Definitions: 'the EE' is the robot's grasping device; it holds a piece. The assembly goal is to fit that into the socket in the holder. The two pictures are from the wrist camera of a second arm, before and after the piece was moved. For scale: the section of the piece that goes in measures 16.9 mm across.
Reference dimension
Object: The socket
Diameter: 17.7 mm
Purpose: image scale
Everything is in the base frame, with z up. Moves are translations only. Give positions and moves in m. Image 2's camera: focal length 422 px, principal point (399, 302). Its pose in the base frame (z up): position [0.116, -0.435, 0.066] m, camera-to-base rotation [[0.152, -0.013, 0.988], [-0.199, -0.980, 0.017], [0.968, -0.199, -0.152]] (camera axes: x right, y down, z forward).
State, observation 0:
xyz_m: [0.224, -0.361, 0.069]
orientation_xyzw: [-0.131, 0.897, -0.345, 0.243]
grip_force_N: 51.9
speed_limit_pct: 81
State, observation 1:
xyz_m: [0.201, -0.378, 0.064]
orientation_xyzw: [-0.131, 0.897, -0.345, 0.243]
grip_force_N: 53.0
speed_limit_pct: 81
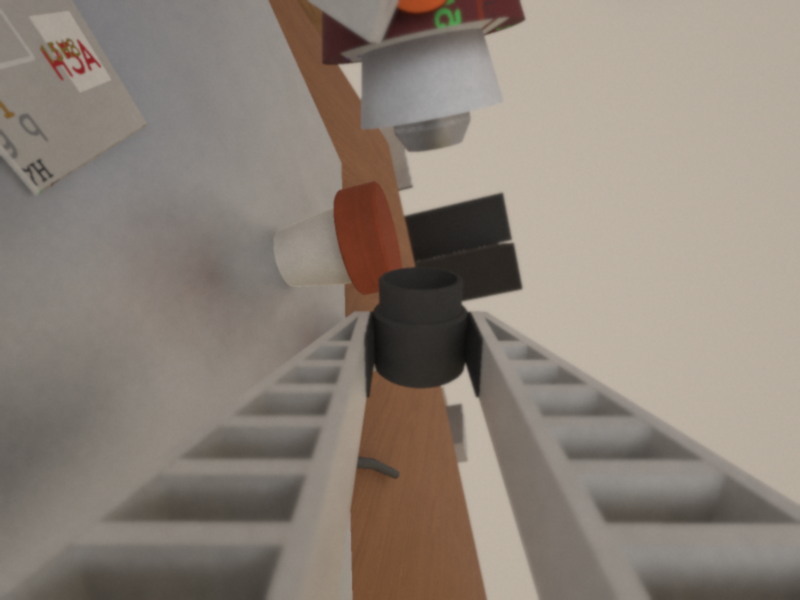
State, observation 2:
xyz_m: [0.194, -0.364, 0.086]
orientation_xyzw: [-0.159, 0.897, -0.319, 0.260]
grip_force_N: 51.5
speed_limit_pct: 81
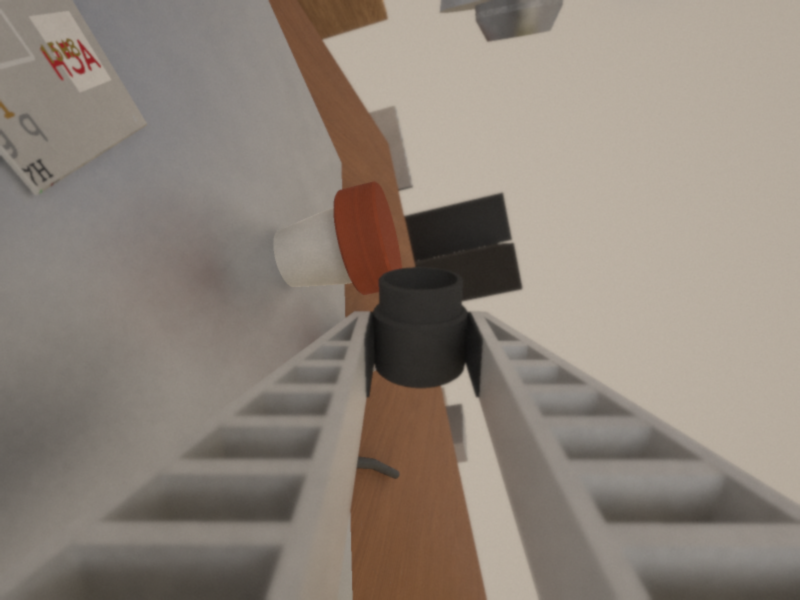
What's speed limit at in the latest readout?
81%
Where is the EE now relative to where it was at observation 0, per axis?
[-0.030, -0.003, 0.017]
